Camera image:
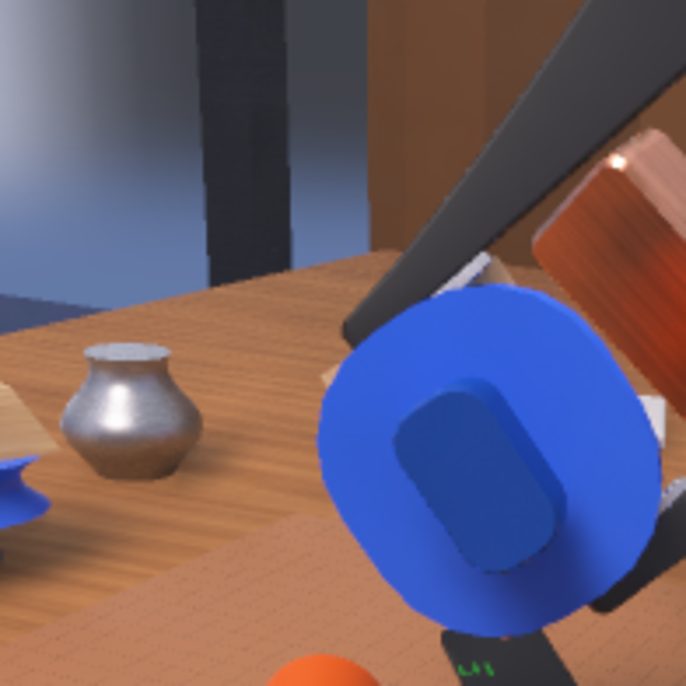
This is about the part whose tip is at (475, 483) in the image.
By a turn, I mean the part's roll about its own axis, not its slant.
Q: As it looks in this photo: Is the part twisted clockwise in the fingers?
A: Yes
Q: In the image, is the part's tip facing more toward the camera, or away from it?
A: Toward
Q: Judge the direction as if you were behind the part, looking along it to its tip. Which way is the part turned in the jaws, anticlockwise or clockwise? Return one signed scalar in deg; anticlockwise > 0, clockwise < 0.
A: 9
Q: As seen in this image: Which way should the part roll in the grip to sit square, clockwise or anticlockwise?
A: Anticlockwise
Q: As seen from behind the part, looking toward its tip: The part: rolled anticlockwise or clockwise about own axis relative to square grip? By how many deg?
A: 9° anticlockwise
